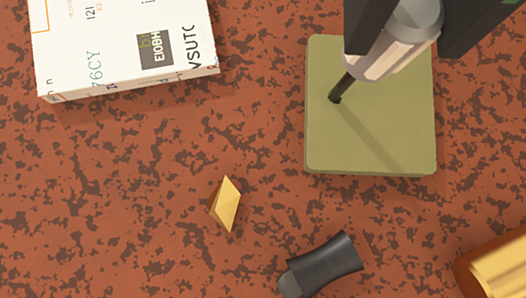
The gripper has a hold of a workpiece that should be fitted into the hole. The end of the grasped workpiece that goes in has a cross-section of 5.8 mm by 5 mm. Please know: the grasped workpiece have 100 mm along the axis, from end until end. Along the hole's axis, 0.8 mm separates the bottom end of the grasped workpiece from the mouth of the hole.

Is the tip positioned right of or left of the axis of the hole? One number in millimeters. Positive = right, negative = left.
-2.3
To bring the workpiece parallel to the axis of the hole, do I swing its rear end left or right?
Left
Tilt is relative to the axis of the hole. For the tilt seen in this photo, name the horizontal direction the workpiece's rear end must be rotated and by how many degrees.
Left, 4°
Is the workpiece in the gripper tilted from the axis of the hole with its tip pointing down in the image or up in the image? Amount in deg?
Up, 1°
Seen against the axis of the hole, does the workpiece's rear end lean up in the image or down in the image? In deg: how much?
Down, 1°
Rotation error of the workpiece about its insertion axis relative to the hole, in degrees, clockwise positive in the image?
-15
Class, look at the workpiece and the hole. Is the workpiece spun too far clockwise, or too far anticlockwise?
anticlockwise
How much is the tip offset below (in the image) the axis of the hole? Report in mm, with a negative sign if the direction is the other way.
-0.6
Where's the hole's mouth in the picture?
[336, 98]
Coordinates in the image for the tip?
[332, 96]
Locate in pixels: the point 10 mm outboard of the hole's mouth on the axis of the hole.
[340, 92]
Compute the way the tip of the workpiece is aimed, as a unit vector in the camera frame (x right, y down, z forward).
[-0.12, 0.20, 0.97]
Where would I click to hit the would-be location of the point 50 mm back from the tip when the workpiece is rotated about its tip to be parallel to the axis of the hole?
[354, 61]
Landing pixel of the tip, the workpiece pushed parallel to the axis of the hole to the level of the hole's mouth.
[332, 97]
